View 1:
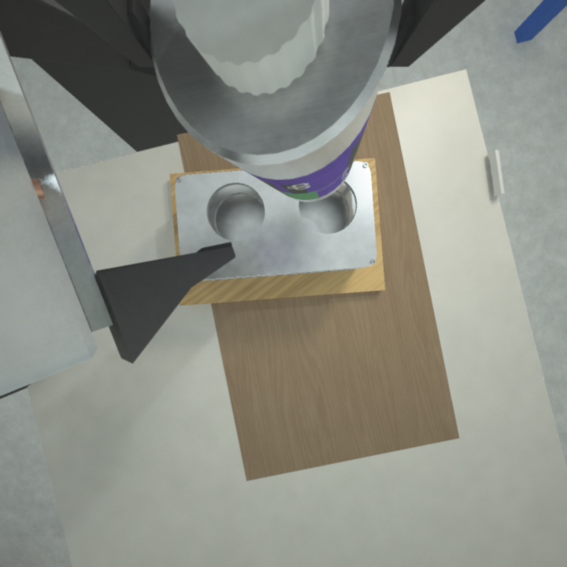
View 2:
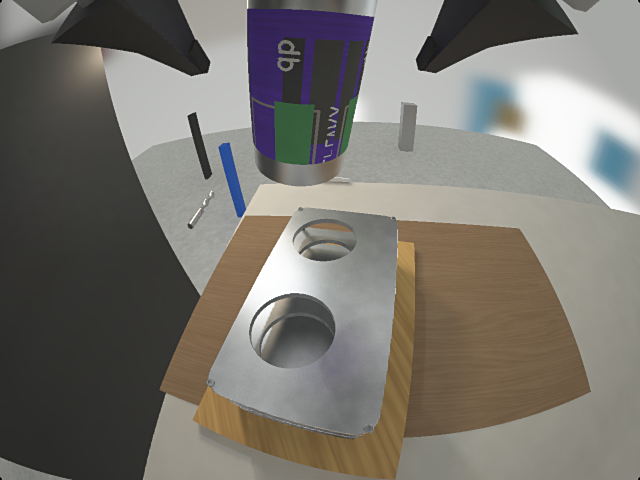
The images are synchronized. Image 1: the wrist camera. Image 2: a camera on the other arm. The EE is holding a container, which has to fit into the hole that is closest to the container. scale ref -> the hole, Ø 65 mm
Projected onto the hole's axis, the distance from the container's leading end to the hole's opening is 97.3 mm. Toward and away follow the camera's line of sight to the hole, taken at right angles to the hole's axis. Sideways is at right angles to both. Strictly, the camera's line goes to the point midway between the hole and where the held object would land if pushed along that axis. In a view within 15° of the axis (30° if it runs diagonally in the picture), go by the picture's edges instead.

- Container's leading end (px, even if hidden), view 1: (309, 157)
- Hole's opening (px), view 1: (327, 204)
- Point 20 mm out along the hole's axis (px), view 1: (331, 198)
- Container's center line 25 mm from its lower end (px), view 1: (305, 147)
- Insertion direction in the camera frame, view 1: [0.00, 0.00, 1.00]
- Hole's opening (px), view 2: (324, 237)
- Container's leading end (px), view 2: (299, 158)
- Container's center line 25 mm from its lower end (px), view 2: (301, 127)
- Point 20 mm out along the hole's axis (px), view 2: (323, 222)
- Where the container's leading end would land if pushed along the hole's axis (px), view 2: (310, 258)
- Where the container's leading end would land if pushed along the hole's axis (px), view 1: (300, 201)
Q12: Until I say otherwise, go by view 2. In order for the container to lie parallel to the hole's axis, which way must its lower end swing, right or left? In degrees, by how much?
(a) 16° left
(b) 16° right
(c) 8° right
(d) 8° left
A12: c
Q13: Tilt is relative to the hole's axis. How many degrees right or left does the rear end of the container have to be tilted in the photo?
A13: 8° left.
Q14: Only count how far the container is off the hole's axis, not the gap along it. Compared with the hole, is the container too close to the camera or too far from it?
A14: Too close
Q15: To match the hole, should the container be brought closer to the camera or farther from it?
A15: Farther
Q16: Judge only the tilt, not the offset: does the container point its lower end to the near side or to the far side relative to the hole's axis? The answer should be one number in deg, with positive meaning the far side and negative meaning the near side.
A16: +15
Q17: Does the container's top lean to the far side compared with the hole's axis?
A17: No
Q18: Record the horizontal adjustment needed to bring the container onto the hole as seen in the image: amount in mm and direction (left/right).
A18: 14.9 mm right
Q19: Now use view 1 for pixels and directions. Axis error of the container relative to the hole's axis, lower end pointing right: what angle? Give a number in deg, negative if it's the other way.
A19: +5
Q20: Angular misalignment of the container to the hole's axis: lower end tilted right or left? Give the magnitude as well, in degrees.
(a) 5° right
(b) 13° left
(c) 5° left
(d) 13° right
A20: a
